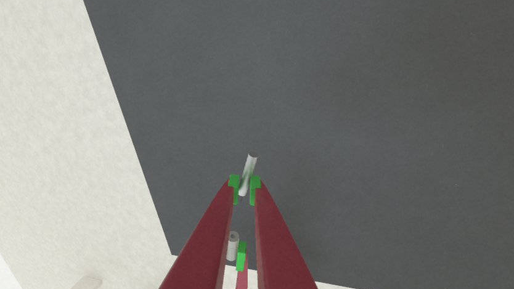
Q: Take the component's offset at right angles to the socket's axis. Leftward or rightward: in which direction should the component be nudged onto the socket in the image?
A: Leftward
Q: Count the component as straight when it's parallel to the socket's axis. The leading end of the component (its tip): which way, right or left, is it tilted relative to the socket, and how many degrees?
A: Left, 8°
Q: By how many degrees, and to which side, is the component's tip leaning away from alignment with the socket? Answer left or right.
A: 8 degrees, left
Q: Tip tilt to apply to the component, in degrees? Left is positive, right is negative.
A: -8°
